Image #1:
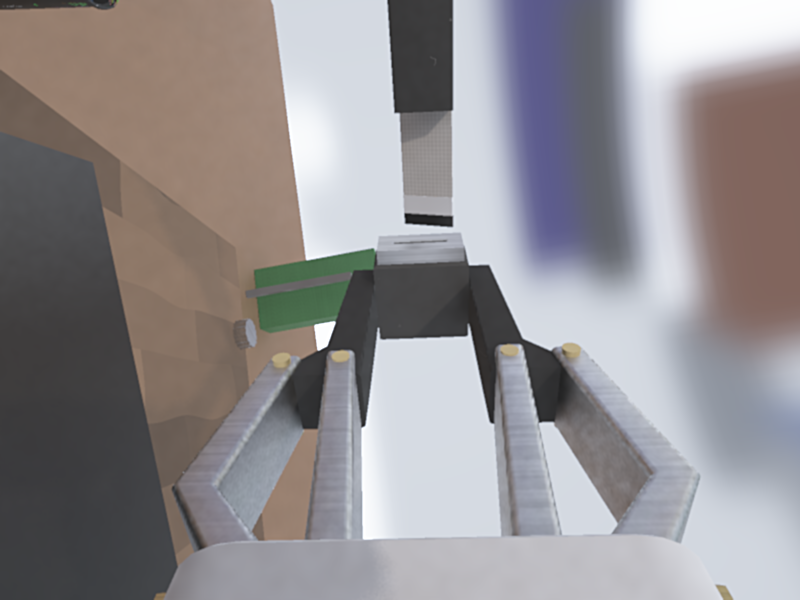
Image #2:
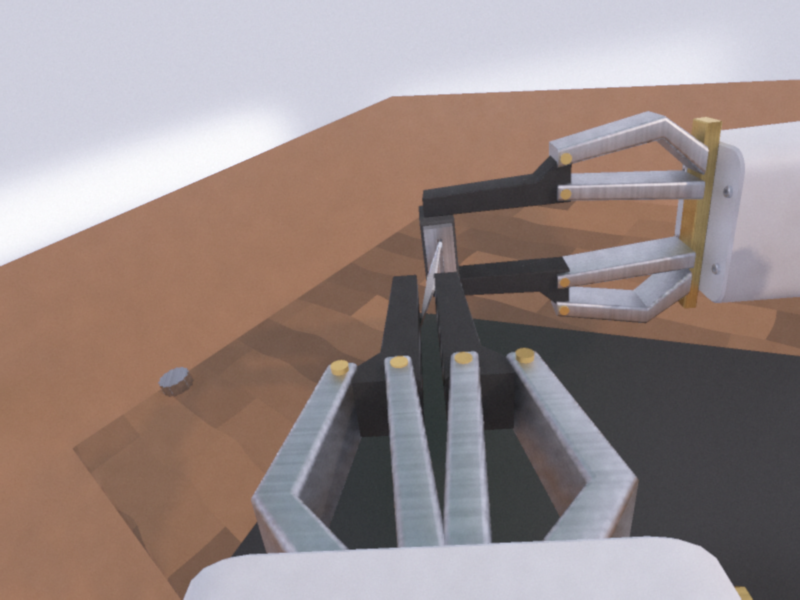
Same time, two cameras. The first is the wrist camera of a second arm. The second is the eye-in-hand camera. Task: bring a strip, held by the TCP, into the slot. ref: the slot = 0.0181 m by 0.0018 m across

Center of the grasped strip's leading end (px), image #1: (428, 225)
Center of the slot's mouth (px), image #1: (419, 241)
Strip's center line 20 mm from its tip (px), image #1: (426, 165)
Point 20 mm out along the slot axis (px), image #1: (417, 183)
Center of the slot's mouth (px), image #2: (441, 259)
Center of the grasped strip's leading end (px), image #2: (435, 256)
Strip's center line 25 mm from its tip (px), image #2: (431, 280)
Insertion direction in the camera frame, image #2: [0.02, -0.44, 0.90]
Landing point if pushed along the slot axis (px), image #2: (434, 253)
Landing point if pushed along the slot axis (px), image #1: (429, 238)
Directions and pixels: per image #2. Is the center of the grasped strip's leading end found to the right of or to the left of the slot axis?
Left
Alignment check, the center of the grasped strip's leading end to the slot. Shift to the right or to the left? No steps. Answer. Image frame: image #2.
Right
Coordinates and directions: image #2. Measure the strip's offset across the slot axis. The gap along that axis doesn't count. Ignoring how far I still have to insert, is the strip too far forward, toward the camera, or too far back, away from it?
It's too far forward.
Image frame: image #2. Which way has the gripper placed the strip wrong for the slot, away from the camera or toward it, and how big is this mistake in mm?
Toward the camera, 3.3 mm.
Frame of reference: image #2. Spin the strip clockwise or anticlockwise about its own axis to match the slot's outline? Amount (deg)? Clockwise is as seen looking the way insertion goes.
Anticlockwise, 23°
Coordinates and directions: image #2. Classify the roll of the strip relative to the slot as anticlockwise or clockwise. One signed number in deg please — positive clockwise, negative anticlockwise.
23
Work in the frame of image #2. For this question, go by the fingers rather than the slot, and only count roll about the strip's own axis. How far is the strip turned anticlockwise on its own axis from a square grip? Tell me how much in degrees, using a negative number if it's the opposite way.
-21
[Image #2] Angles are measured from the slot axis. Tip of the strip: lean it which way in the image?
Left
